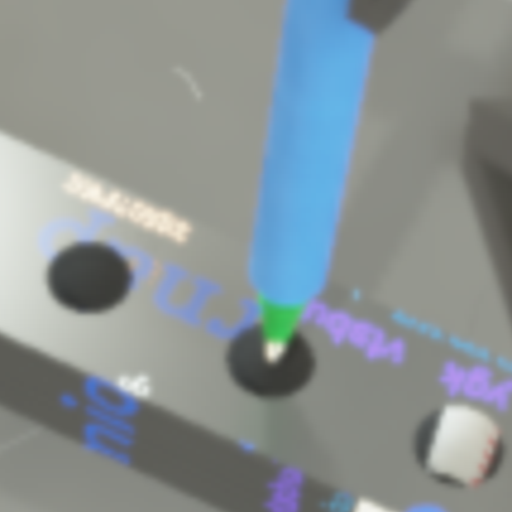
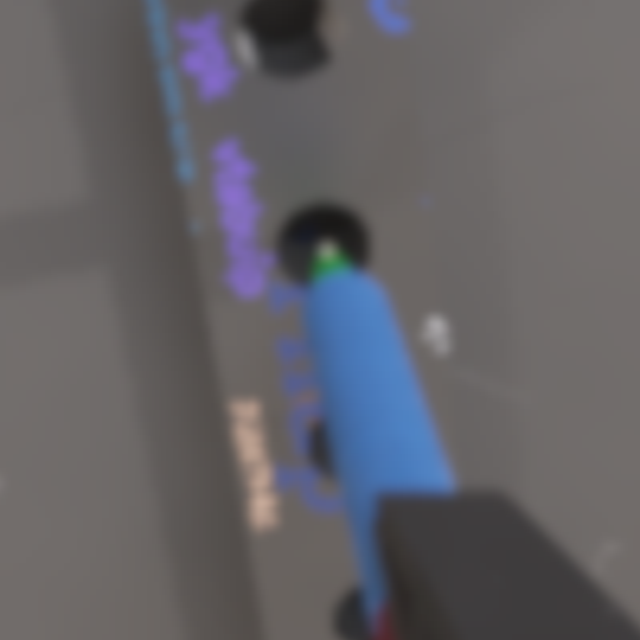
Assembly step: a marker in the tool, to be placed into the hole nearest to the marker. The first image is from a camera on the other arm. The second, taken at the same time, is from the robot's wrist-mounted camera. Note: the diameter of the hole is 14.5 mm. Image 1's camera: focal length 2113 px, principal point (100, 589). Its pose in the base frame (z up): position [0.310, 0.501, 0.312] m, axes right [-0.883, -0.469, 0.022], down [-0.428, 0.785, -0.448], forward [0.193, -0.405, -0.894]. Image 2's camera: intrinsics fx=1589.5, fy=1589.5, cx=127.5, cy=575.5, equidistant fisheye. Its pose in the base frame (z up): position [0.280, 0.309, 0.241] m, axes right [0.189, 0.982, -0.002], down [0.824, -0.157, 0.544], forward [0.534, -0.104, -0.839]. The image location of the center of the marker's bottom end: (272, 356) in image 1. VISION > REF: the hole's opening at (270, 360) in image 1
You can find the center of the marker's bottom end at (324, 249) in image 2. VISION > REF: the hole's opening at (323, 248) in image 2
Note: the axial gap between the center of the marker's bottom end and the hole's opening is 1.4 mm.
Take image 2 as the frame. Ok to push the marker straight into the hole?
Yes. It's lined up and straight, so guide it straight in.
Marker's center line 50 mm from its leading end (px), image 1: (305, 160)
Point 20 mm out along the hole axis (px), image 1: (282, 288)
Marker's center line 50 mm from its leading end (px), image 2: (371, 403)
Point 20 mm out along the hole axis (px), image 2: (339, 301)
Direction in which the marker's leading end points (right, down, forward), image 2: [0.00, -0.54, 0.84]
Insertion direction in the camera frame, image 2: [0.00, -0.54, 0.84]
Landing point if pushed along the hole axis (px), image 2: (323, 246)
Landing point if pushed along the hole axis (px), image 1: (272, 361)
